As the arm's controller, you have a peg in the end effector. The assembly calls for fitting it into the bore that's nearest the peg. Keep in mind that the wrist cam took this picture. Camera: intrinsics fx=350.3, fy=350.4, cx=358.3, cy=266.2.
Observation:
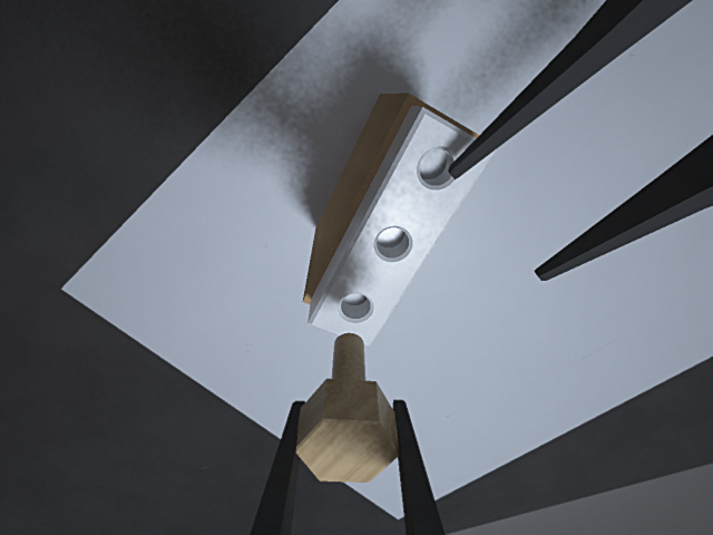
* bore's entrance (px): (355, 308)
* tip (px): (349, 345)
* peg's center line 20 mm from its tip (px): (348, 388)
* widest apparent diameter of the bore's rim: 30 px
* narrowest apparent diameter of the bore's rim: 25 px
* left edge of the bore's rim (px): (340, 309)
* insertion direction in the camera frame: [-0.05, -0.44, 0.90]
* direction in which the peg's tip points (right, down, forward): [-0.02, -0.45, 0.89]
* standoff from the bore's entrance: 25 mm
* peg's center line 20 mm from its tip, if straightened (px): (350, 387)
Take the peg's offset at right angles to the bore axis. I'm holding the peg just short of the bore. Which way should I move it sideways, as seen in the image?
Right.
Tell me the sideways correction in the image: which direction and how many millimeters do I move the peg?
Right, 3 mm
